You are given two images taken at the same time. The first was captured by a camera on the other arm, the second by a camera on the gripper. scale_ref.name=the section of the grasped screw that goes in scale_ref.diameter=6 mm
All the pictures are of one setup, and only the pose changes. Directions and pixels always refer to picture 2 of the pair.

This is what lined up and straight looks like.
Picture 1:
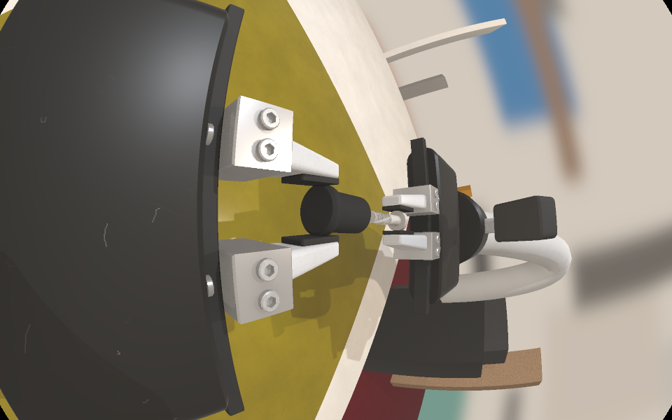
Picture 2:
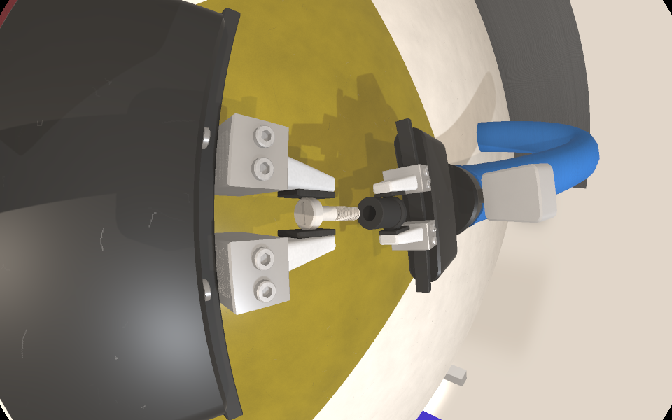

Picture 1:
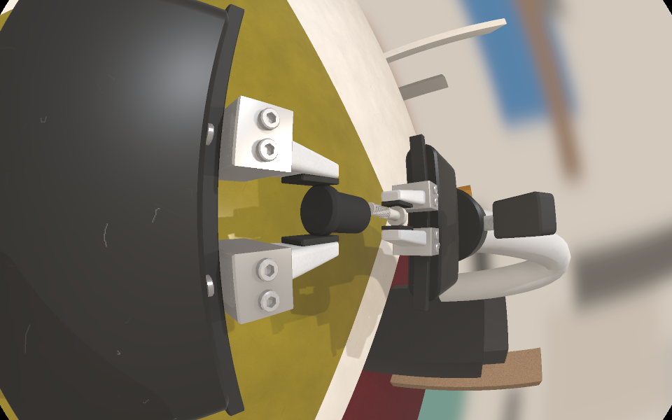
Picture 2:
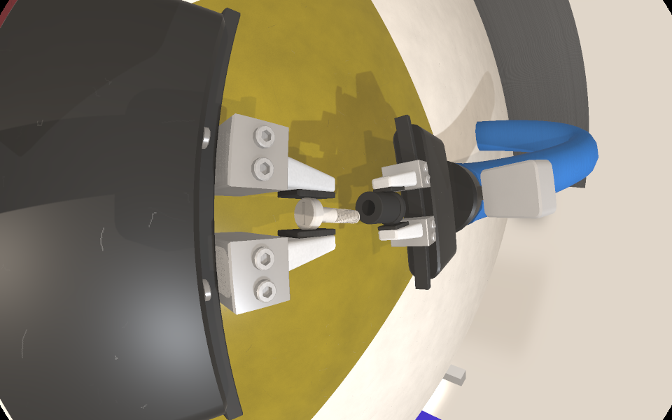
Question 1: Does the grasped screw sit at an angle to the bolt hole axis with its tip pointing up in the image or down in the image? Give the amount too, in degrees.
down, 3 deg
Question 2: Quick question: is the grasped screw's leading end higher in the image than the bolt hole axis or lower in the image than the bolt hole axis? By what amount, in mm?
lower, 4.1 mm
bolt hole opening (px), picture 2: (368, 207)
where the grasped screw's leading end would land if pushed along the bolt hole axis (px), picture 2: (368, 216)
